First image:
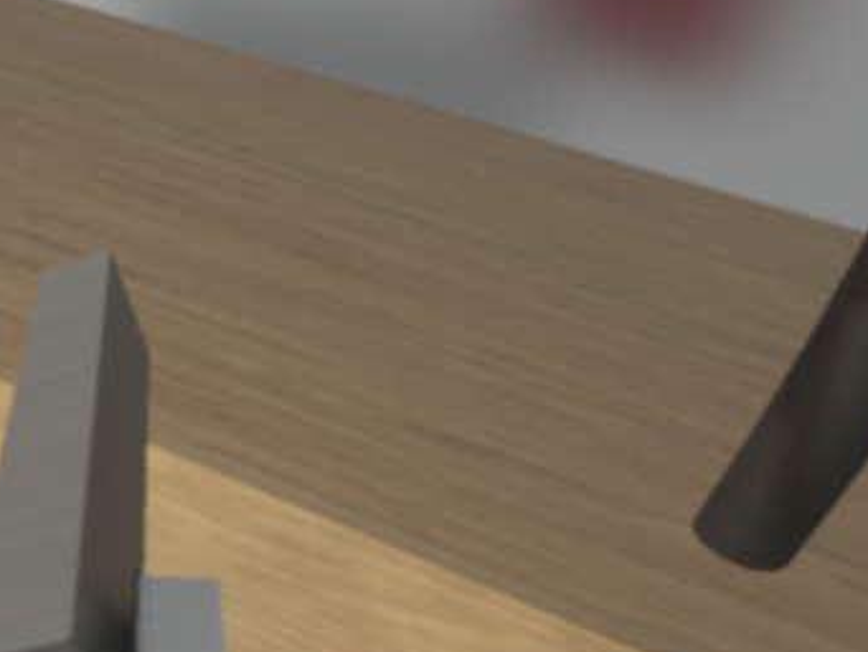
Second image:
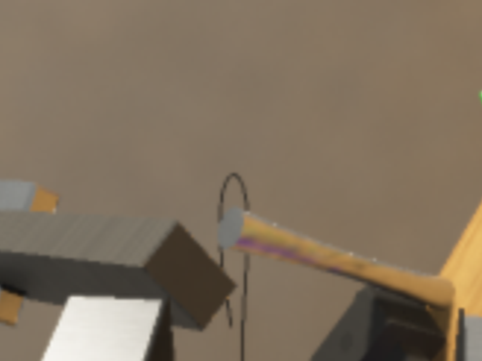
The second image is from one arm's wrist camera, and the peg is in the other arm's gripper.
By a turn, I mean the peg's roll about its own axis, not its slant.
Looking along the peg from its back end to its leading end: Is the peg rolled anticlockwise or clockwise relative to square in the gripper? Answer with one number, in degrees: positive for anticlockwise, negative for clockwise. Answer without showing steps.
22
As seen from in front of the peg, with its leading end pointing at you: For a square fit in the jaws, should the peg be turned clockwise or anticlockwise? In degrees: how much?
22° anticlockwise
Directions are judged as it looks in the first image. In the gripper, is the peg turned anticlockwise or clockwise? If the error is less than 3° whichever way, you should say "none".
Anticlockwise
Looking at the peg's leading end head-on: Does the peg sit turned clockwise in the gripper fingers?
Yes
